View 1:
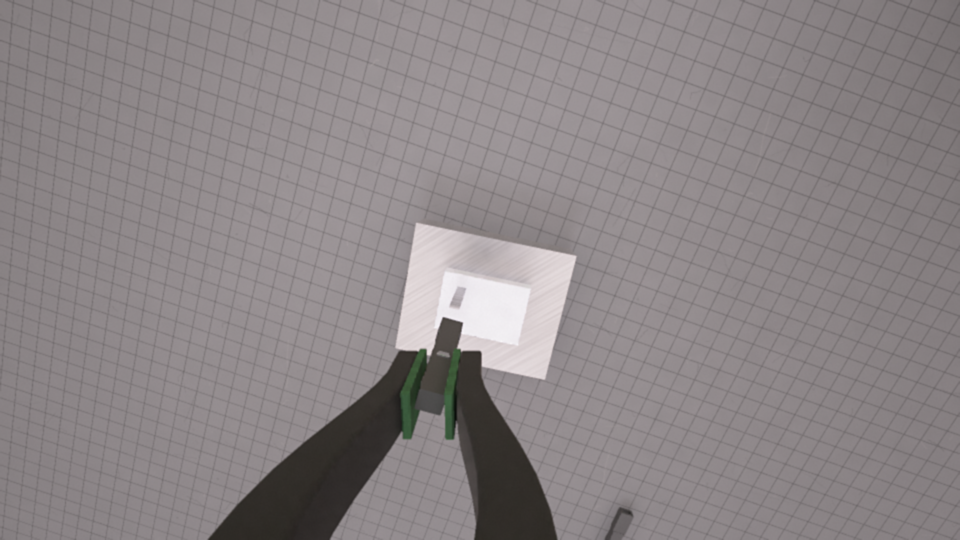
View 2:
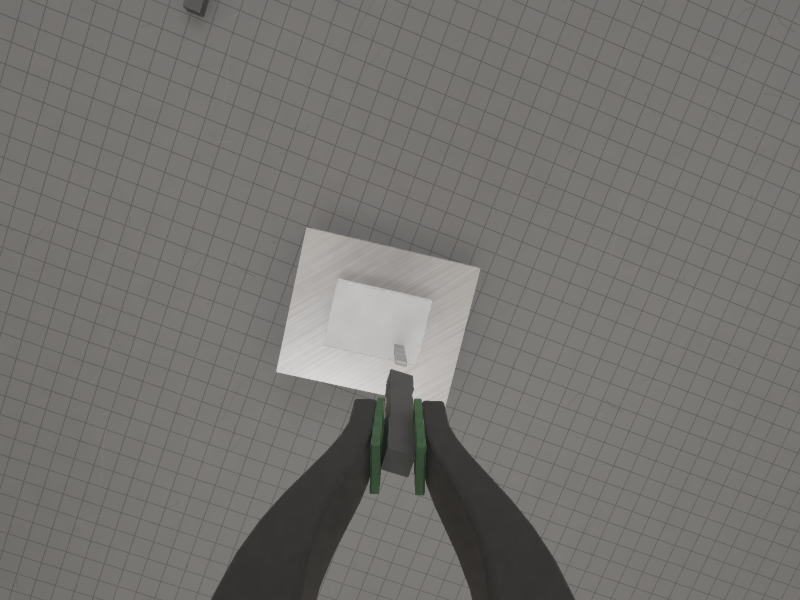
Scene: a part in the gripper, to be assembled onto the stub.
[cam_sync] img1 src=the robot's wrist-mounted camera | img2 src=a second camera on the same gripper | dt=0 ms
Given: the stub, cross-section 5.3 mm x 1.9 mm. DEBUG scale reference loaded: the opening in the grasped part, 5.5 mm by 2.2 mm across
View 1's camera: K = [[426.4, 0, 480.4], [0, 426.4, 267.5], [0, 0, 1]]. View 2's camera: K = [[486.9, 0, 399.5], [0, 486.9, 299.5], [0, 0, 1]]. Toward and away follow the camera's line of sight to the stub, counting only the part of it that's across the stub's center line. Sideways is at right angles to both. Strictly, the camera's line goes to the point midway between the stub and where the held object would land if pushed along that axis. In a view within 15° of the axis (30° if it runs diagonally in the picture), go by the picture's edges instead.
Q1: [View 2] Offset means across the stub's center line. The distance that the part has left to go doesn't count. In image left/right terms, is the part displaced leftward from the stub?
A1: Yes

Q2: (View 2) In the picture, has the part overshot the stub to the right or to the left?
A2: It has overshot to the left.

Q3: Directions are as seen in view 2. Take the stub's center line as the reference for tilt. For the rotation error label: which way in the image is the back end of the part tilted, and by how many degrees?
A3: Left, 3°

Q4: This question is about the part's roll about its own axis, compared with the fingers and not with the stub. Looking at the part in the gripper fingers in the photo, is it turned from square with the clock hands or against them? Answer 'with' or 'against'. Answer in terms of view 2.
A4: with

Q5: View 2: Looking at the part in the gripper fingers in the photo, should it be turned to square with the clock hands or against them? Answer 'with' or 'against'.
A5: against

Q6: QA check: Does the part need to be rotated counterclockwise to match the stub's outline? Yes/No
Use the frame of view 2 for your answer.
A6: Yes

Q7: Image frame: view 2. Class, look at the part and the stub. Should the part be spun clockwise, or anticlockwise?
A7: anticlockwise

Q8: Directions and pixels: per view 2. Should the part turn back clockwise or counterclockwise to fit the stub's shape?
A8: counterclockwise

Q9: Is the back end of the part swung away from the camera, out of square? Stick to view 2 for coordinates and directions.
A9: Yes
